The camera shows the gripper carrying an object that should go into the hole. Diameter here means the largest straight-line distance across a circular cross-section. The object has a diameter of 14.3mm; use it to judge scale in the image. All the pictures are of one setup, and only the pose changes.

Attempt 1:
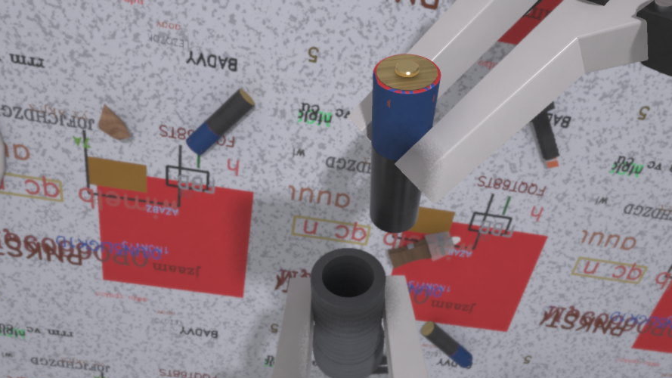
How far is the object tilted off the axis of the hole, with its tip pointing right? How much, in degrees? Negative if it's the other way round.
+1
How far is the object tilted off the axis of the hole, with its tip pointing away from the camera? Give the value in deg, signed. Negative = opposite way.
+9
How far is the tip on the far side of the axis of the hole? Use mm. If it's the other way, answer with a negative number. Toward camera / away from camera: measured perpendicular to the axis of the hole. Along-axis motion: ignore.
+10.0
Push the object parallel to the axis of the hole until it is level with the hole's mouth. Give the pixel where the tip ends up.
(389, 253)
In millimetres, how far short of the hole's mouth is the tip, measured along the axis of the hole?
17.8 mm

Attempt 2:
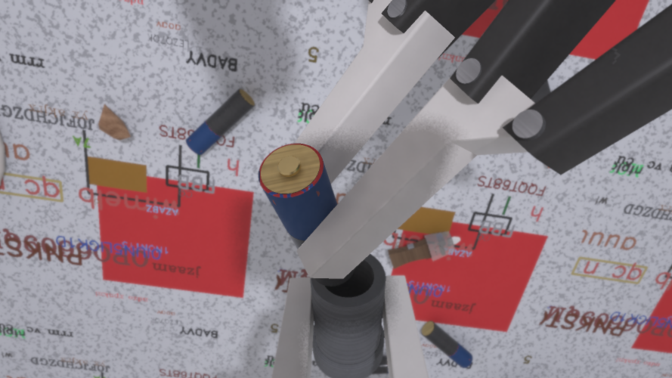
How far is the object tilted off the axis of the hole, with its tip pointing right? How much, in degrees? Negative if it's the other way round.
+9
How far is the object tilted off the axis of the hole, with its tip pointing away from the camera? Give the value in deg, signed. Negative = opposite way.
+15
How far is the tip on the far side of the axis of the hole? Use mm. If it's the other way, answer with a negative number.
+0.8
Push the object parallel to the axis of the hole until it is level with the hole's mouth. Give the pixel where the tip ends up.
(333, 273)
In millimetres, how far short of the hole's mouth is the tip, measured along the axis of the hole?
4.4 mm

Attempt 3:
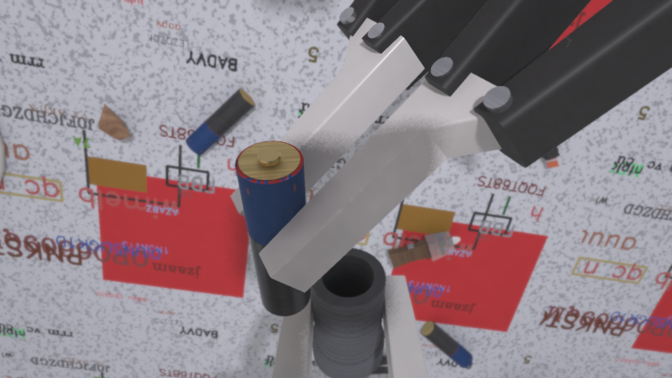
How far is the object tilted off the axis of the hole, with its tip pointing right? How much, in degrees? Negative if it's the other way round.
-1
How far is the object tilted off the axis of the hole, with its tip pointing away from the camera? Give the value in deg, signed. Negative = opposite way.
+2
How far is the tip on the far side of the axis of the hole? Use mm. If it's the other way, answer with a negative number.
-8.2
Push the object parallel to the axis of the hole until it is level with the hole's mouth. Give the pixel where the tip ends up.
(287, 303)
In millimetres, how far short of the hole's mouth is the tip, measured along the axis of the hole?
4.1 mm

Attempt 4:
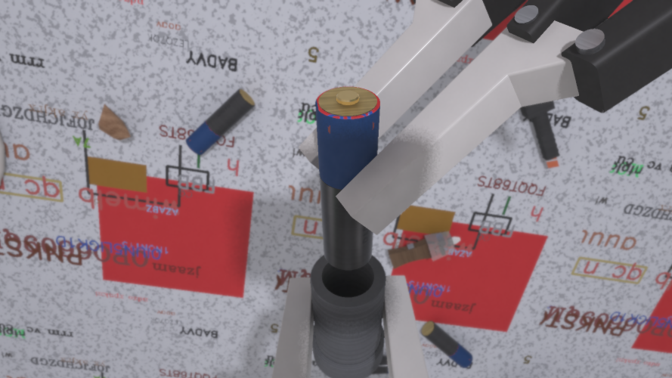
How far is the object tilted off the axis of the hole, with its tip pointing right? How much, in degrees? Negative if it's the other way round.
0
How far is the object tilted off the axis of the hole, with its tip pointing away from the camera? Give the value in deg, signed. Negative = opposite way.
0
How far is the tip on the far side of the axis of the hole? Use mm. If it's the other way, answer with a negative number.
0.0
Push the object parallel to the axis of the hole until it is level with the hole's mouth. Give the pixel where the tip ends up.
(347, 275)
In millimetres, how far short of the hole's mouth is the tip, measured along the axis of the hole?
11.1 mm

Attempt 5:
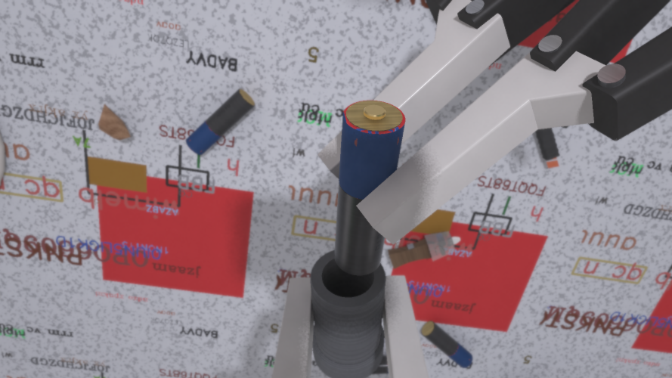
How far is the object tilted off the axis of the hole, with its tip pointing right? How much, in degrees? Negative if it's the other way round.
-4
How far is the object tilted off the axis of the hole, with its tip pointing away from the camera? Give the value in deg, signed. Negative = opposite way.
+1
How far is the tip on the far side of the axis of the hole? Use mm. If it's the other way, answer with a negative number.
+1.5
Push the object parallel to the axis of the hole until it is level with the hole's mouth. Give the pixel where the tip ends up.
(357, 271)
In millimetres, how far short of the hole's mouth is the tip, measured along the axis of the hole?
7.0 mm

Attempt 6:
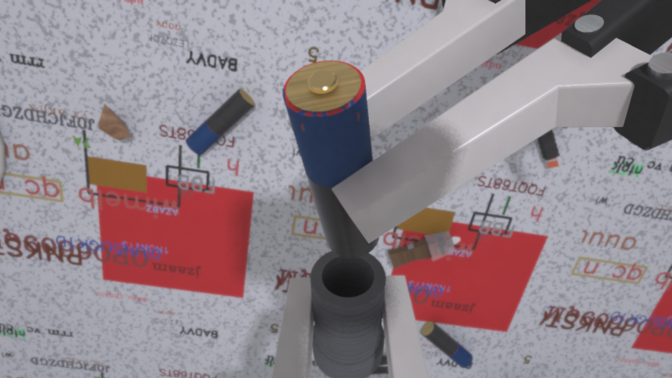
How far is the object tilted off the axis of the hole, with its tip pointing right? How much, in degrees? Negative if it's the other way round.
+6
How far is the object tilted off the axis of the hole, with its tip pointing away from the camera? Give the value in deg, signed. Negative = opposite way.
+13
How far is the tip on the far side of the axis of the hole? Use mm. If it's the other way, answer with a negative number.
-6.2
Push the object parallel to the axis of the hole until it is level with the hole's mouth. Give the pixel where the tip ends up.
(352, 292)
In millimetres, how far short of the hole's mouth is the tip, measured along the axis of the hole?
25.1 mm

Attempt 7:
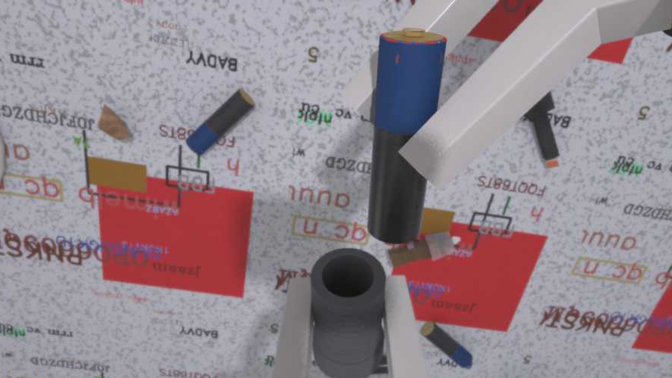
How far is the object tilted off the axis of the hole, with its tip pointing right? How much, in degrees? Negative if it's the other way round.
-1
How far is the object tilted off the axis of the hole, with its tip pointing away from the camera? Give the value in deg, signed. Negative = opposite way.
-11
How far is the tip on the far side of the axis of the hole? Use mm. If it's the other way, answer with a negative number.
-2.0
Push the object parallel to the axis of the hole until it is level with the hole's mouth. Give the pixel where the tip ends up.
(388, 283)
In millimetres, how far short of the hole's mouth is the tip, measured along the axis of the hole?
23.6 mm

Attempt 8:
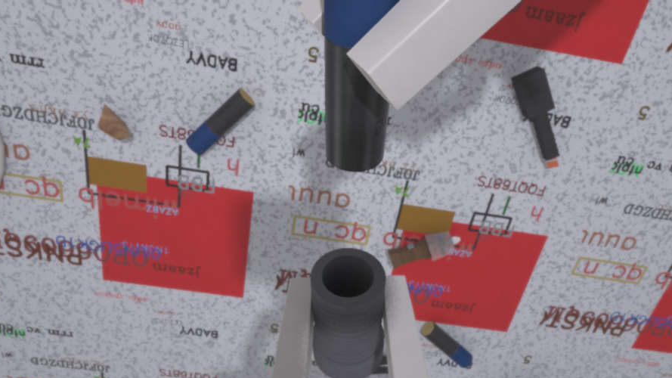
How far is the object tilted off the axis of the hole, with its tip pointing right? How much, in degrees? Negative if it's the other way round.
-2
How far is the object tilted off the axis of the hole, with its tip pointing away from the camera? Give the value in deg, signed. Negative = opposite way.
+3
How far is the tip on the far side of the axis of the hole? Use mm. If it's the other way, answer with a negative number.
+1.1
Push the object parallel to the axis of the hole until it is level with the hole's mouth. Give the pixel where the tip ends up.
(353, 272)
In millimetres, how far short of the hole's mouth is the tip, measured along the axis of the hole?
46.0 mm
